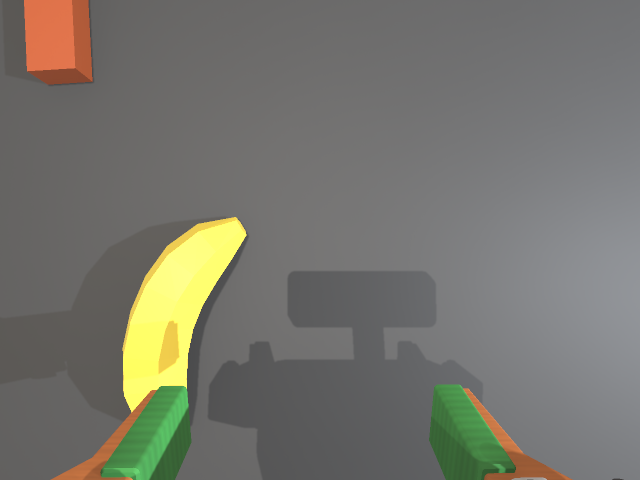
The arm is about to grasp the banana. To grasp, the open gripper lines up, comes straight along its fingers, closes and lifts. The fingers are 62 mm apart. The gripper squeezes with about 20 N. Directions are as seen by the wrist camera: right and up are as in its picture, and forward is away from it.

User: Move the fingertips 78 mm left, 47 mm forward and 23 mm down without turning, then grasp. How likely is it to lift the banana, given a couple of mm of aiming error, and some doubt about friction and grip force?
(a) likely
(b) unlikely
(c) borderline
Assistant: b
